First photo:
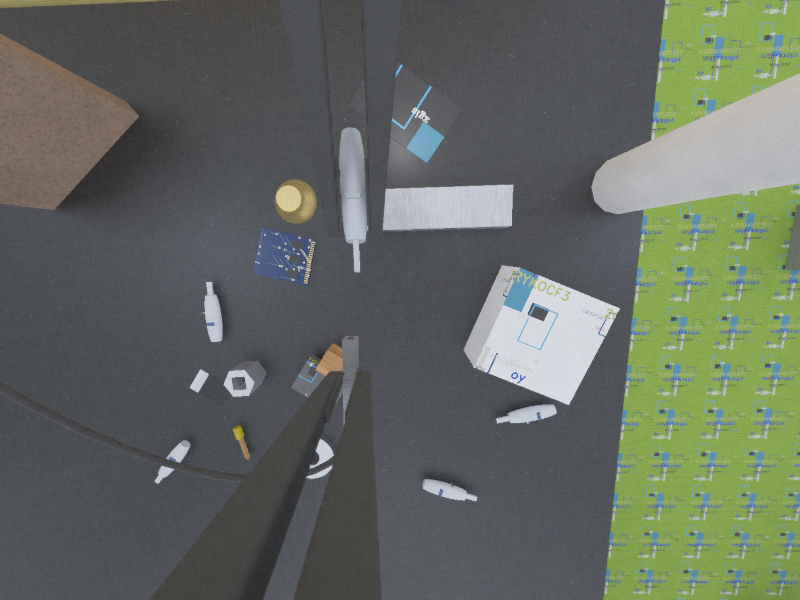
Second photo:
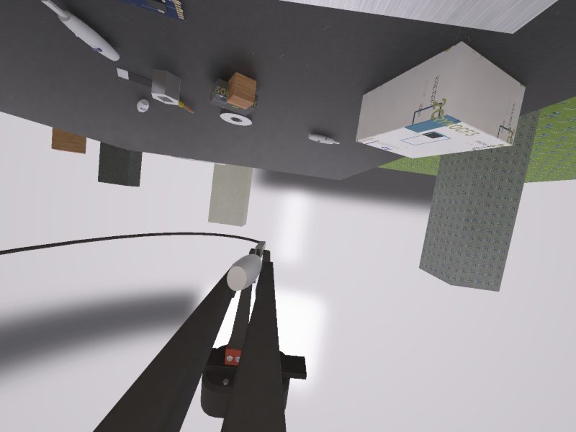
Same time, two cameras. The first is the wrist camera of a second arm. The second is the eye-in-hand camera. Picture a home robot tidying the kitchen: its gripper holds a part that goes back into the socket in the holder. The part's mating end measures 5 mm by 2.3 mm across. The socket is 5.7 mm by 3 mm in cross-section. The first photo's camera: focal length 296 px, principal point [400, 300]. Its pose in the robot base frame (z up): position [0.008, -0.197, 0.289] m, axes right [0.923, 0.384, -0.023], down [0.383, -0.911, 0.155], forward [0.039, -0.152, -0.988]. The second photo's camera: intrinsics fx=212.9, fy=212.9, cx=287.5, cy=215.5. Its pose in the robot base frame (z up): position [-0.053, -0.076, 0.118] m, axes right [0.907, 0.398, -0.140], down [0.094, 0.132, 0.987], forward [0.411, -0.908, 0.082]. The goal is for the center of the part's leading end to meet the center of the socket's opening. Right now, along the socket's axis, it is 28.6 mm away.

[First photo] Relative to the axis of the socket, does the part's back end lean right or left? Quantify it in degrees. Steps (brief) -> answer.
Tip at [357, 271]
50 mm back along its center line: [351, 155]
If it were straight, that would be at [355, 150]
The difference has a component of 4.0 px left
At about 2.41 px/mm, that's 4.0 / 2.41 = 1.7 mm
Its back end leans asin(1.7 / 50) = 2° that way, so its tip points right
So: 2° left

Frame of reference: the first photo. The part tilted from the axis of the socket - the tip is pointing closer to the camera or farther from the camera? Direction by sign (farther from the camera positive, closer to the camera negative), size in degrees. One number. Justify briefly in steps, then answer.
If it were straight, the part would be seen about 91° from end-on
It's seen about 96° from end-on
Its back end leans 96 - 91 = 5° farther from the camera, so its tip points closer to the camera
So: -5

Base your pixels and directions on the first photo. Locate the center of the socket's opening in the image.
[350, 338]

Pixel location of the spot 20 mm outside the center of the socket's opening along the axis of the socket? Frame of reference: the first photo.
[349, 292]

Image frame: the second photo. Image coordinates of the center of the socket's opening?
[258, 252]

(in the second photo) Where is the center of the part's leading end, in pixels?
[258, 260]

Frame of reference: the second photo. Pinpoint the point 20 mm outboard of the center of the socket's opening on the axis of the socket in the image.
[255, 257]

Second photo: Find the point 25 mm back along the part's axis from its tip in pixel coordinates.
[251, 266]

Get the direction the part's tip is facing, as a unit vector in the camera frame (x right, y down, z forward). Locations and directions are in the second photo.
[0.01, 0.09, 1.00]

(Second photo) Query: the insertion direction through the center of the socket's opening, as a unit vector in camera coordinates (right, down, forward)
[-0.03, -0.01, 1.00]

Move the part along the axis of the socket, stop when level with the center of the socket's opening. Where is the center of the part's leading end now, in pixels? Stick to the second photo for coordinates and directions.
[262, 252]

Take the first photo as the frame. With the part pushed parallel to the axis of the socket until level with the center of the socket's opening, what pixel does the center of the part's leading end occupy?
[358, 338]
